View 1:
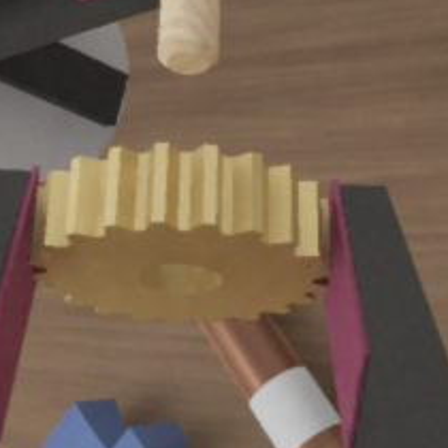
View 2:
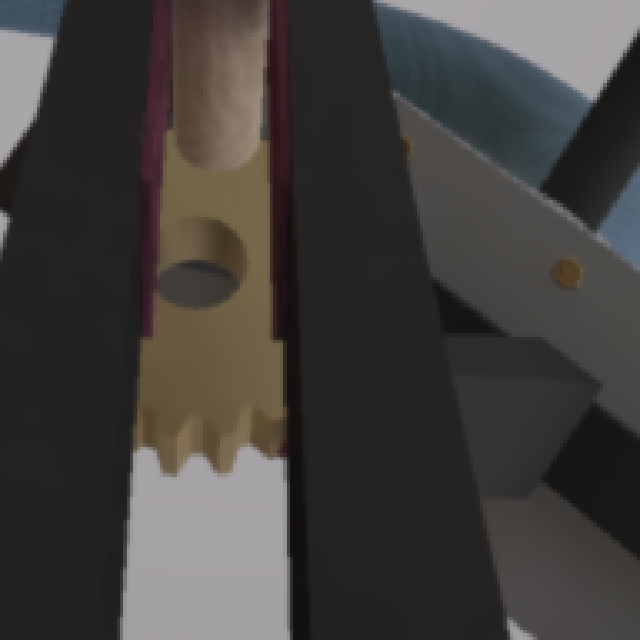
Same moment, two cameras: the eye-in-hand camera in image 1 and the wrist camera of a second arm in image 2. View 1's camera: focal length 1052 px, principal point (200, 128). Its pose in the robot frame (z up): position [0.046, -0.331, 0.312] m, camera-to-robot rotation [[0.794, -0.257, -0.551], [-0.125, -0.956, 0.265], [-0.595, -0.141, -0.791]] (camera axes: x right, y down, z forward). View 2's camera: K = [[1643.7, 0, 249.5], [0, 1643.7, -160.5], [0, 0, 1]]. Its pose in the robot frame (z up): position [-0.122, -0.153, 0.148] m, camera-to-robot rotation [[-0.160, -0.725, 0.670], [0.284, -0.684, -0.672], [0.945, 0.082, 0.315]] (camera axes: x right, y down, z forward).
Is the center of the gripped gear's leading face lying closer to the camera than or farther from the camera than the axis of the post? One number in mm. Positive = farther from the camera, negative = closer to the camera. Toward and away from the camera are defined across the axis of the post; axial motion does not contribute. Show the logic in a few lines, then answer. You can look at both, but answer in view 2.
View 2: leading end at (196, 261), post at (217, 141)
View 1: leading end at (182, 208), post at (187, 63)
Let g be the gap along the axis, d the offset away from view 2's camera, and s the offset to the right in view 2
s ≈ -1.9 mm
In view 2 it looks 12.7 mm out along the axis: 0.54 g - 0.84 d - 0.01 s = 12.7
In view 1 it looks 19.1 mm out along the axis: 0.86 g - 0.38 d - 0.34 s = 19.1
Solving: g = 20.7 mm, d = -1.8 mm
Final answer: -1.8

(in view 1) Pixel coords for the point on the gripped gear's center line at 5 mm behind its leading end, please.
(181, 243)

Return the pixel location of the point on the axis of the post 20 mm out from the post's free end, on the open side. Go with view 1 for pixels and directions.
(181, 195)

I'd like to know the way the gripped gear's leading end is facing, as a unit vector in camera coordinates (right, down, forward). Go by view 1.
[0.03, -0.89, 0.46]

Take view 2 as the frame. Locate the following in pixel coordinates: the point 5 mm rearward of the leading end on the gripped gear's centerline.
(195, 283)

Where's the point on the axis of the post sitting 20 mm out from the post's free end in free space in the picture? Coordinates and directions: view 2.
(214, 242)

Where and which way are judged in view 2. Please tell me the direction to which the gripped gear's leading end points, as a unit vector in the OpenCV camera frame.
[0.03, -0.68, -0.73]

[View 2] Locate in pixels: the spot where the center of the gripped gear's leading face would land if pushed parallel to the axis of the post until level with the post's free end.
(197, 157)

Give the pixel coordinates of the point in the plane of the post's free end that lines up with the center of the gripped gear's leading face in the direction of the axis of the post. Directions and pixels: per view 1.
(188, 73)

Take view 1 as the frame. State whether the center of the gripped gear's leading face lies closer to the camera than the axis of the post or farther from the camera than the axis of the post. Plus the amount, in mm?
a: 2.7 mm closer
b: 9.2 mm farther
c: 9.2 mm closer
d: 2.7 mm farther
d

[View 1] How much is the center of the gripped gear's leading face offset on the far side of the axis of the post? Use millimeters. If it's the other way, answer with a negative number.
2.7
